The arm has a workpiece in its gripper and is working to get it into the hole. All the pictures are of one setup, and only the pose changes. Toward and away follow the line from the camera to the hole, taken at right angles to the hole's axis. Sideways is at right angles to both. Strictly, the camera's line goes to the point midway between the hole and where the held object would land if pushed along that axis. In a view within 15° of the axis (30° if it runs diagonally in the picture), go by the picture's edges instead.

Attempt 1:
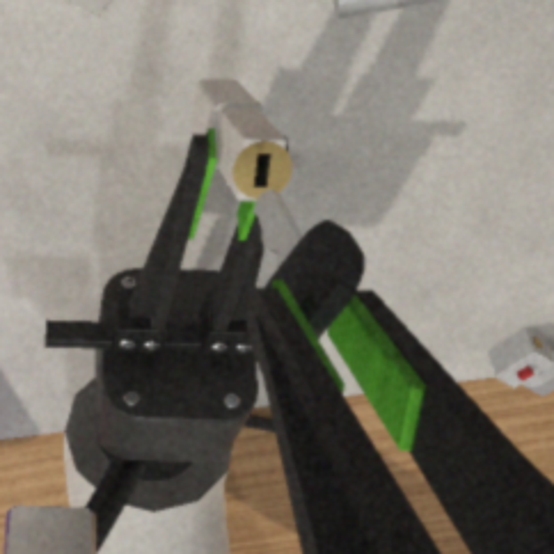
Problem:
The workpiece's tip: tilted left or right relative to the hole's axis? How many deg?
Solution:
Right, 1 degree
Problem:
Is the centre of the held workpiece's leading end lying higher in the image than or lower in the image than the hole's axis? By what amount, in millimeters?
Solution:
Lower, 3.0 mm
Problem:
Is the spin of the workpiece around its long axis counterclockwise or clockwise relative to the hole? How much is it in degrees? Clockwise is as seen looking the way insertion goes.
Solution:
Clockwise, 28 degrees

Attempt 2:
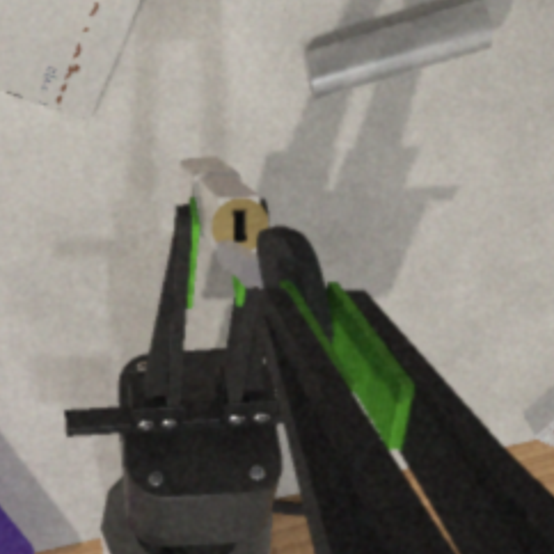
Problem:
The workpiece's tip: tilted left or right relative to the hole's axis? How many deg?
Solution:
Left, 7 degrees
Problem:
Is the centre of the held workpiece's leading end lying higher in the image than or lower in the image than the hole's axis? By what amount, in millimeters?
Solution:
Lower, 3.1 mm
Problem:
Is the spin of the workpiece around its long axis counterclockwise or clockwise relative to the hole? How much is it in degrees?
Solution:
Counterclockwise, 9 degrees

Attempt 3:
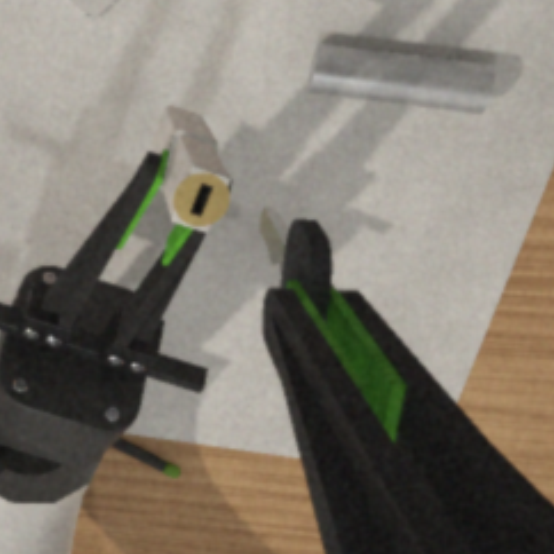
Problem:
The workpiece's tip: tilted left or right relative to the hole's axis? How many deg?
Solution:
Right, 1 degree
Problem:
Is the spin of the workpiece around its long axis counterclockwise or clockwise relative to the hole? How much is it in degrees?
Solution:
Counterclockwise, 17 degrees

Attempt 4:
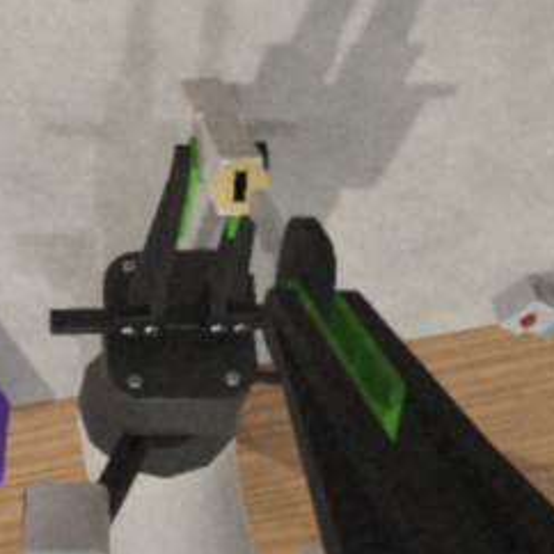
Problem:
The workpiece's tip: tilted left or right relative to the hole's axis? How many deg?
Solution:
0 degrees
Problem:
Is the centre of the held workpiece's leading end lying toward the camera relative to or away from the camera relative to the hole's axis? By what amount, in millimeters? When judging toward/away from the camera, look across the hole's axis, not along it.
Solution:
Toward, 3.6 mm
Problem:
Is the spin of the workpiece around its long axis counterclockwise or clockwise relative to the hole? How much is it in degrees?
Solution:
Clockwise, 5 degrees
